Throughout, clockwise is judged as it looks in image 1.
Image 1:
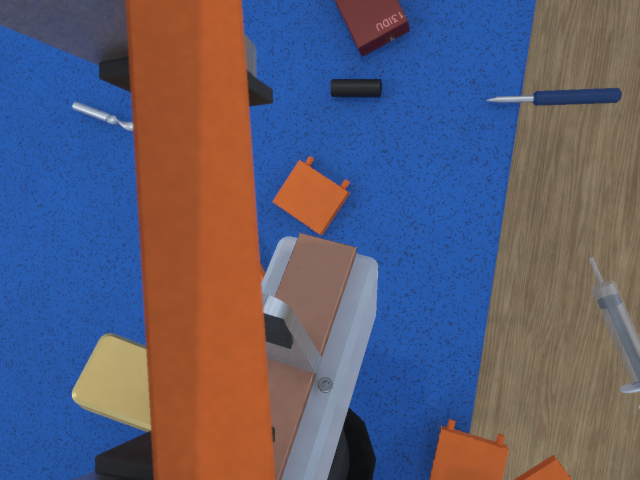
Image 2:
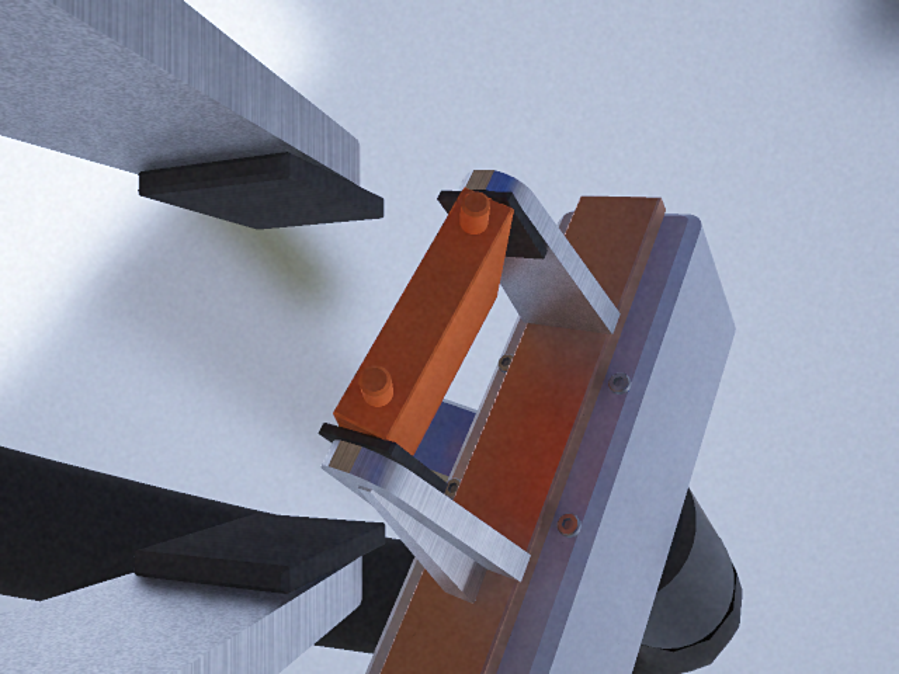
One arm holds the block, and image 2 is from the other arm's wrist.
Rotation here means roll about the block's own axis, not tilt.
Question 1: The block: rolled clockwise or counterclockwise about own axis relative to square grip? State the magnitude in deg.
4° counterclockwise

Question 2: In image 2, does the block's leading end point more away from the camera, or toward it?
Toward
